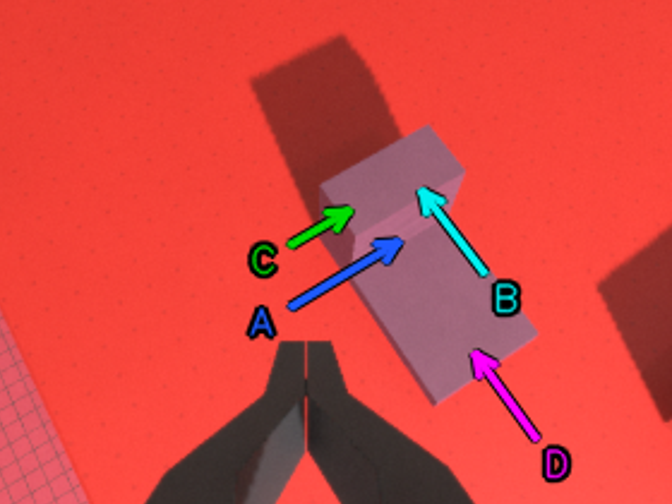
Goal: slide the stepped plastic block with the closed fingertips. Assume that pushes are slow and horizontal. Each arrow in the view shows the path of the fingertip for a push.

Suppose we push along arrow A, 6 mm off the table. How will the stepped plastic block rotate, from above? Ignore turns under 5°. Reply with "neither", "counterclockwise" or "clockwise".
clockwise
